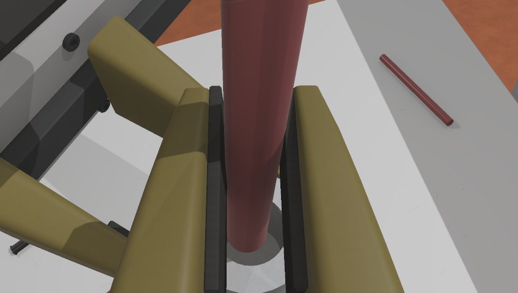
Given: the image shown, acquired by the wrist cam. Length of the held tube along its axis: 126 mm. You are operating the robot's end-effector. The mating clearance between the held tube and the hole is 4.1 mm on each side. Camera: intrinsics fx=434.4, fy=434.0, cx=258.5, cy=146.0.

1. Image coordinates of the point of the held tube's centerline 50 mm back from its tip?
(257,97)
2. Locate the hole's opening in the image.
(250,229)
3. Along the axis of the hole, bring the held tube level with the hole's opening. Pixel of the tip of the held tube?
(247,236)
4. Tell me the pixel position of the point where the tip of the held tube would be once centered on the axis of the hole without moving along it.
(250,225)
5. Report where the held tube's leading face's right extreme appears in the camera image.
(266,234)
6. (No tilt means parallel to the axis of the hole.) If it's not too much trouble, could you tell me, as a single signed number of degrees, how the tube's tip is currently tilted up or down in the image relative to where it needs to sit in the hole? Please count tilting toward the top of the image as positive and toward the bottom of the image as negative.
-6°
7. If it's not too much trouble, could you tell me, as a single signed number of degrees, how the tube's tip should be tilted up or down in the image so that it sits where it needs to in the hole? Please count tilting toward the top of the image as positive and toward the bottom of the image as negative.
+6°
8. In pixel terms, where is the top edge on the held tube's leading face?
(246,215)
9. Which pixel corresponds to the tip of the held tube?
(246,233)
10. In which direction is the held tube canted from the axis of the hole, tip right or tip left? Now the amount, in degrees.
Left, 3 degrees
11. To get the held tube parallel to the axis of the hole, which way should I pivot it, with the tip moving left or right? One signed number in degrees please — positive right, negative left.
3
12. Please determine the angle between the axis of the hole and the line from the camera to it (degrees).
15 degrees
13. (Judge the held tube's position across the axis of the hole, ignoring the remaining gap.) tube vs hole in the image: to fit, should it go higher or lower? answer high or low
high
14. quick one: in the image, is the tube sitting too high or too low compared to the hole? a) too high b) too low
b
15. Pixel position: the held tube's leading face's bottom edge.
(246,252)
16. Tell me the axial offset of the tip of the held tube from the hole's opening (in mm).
2.8 mm
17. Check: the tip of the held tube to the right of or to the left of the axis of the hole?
Left
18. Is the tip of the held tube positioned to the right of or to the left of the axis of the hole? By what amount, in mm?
Left, 0.9 mm
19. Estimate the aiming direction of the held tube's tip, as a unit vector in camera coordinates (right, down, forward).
[-0.05, 0.53, 0.84]
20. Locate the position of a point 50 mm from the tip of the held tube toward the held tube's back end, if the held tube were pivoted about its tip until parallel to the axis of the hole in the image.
(237,131)
